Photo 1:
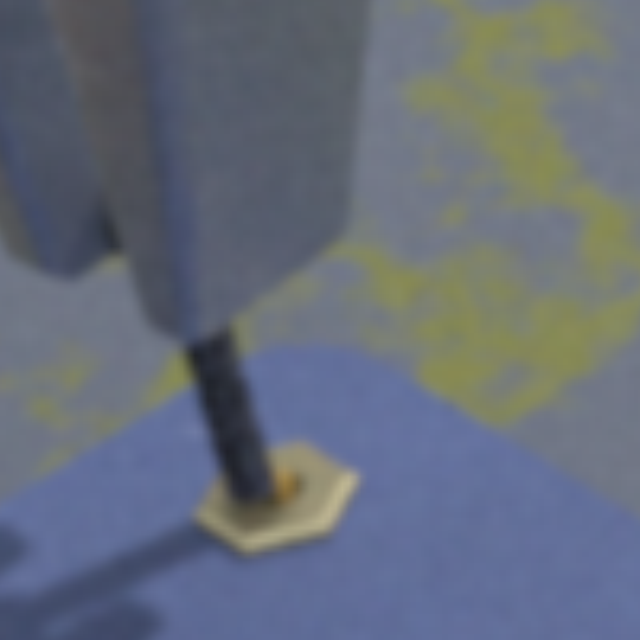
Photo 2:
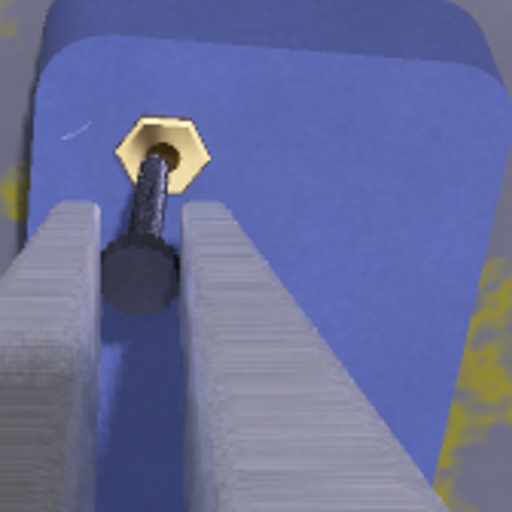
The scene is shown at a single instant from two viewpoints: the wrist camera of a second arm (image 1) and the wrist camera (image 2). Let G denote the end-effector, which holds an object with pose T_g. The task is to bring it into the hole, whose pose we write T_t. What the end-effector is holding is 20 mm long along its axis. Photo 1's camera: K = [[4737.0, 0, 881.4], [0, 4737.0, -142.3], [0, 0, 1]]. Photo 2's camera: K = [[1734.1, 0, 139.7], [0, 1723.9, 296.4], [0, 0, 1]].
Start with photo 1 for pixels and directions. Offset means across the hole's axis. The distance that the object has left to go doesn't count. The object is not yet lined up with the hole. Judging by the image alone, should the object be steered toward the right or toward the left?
Toward the right
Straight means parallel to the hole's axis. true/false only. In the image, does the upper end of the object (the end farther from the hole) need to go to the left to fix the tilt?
false
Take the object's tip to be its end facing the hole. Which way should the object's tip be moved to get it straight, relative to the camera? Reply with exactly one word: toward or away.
away
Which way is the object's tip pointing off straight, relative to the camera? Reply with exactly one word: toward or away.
toward
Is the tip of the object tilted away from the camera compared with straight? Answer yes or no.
no
